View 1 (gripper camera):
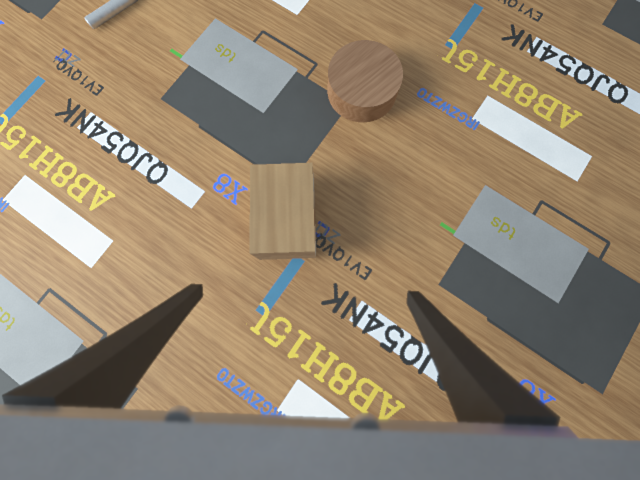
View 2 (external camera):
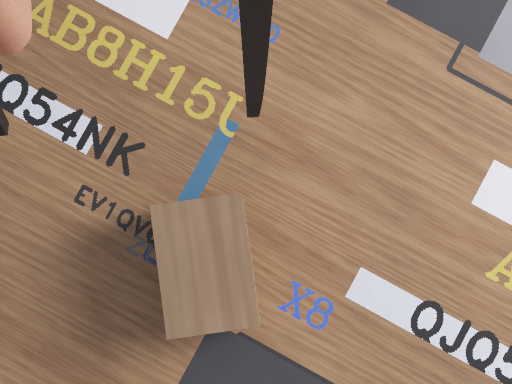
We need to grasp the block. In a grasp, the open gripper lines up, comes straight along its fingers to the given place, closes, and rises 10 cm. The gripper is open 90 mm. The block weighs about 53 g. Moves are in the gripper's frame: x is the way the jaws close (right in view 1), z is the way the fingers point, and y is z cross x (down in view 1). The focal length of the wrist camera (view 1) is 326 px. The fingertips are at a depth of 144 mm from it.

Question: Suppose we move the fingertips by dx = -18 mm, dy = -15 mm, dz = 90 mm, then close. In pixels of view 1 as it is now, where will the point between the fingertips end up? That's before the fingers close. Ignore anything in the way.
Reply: (287, 219)

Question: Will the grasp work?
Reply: Yes.
